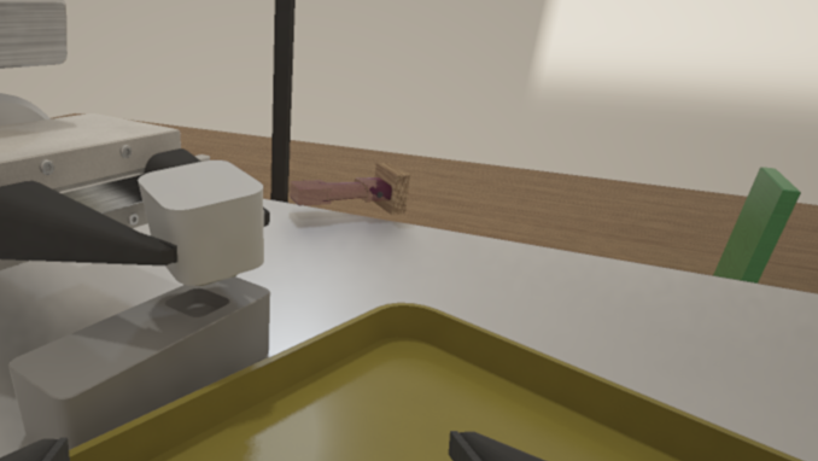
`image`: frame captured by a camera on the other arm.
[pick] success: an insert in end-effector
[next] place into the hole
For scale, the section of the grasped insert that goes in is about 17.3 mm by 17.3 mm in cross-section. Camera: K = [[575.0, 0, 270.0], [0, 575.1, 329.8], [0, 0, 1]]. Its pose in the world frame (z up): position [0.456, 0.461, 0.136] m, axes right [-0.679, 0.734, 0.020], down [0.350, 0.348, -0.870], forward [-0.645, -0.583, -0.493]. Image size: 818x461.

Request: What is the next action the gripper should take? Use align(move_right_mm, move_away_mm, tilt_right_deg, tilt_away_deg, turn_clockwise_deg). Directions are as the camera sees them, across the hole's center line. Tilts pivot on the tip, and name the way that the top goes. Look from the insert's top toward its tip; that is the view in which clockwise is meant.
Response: align(-4.6, 1.9, 5, 4, -24)

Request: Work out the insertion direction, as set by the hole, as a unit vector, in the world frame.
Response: [0.00, 0.00, -1.00]

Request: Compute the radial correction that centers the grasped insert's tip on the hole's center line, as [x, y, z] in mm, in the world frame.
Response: [2.3, -4.5, 0.0]

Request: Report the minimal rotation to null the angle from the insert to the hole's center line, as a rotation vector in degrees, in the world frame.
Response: [0, -6, 0]

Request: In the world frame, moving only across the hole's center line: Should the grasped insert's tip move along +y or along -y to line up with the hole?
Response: -y

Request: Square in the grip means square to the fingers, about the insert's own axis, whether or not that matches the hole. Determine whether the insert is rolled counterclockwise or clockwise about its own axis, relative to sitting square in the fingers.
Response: Clockwise

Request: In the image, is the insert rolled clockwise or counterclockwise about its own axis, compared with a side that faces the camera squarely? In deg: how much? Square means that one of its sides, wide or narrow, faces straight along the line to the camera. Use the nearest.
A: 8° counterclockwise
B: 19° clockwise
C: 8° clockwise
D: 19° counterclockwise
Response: D

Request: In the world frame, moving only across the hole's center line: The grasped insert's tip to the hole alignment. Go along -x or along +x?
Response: +x
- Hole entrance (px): (197, 302)
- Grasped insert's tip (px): (209, 271)
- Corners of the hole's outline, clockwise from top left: (160, 303), (197, 286), (234, 300), (197, 319)
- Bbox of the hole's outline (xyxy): [160, 286, 234, 319]
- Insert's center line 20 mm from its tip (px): (202, 215)
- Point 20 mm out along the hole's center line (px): (195, 248)
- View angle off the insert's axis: 62°
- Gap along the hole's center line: 12.4 mm
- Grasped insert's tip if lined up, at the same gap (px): (196, 269)
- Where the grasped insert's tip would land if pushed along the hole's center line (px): (211, 304)
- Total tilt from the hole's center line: 6°
